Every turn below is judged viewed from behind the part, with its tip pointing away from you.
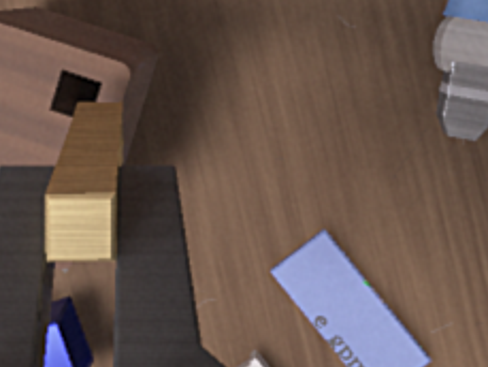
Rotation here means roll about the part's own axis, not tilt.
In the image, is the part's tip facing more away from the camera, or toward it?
Away
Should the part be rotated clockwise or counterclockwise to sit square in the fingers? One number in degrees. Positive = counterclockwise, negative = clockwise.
-0.3
